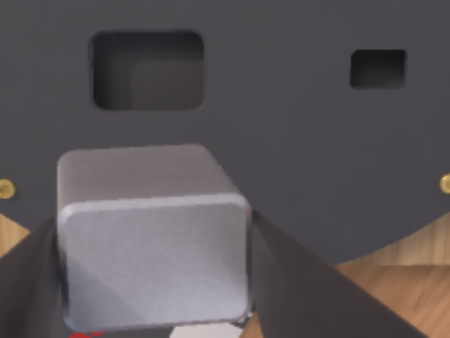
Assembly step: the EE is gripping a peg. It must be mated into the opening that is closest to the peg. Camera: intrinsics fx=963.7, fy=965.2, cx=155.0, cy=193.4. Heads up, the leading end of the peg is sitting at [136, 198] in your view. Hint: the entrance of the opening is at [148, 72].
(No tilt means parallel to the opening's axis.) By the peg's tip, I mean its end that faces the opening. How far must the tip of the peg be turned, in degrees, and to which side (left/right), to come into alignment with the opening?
7 degrees, right
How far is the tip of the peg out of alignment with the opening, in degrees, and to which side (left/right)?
7 degrees, left
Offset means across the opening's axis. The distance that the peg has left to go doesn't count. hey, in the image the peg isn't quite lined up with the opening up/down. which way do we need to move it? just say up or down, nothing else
up
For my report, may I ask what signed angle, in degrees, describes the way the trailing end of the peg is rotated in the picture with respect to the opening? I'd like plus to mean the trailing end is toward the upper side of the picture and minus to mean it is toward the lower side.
+6°
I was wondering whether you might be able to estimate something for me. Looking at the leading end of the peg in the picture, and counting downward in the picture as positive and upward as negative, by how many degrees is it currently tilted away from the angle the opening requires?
+6°
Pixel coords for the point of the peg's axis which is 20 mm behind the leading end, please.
[144, 225]
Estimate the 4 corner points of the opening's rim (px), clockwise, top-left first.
[90, 33], [203, 32], [204, 110], [93, 112]
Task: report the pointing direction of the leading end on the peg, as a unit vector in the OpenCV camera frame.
[-0.10, -0.24, 0.97]
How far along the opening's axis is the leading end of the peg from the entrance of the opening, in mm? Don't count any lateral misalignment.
Hard to tell from nearly end-on: roughly 73 to 102 mm. A look from the side would help.
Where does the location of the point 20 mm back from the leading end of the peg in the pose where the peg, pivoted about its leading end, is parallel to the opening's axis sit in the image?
[132, 235]
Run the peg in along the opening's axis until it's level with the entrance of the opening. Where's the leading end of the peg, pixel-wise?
[147, 97]
